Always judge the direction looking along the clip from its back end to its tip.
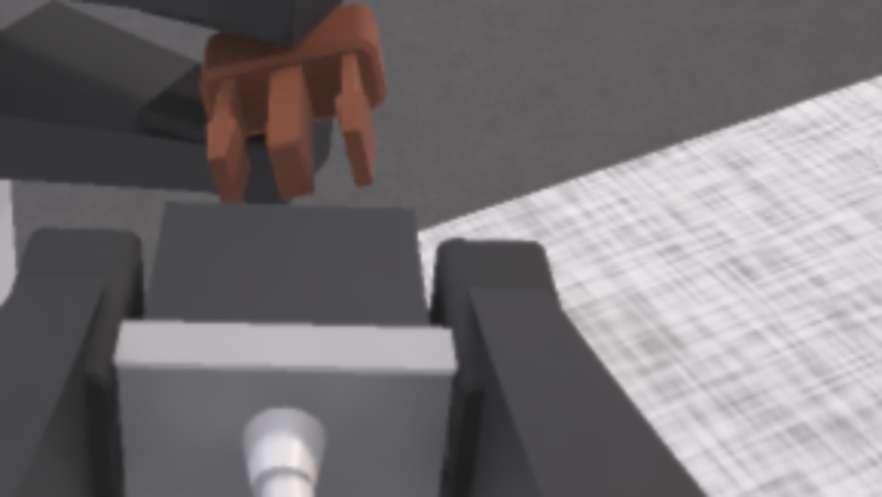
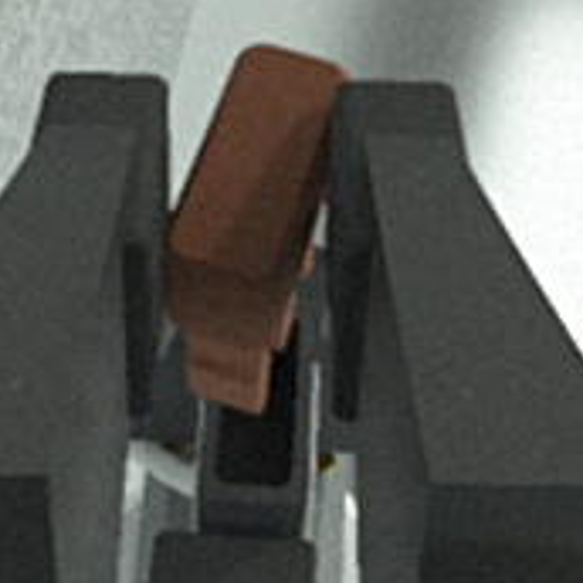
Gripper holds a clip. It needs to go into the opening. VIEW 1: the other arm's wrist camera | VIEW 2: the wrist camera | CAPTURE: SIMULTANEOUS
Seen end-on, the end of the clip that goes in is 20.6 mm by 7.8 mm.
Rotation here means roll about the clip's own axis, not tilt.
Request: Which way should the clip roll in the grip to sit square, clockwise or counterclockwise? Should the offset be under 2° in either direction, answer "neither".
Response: counterclockwise

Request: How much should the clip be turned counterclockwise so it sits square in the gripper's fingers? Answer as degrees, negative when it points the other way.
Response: 17
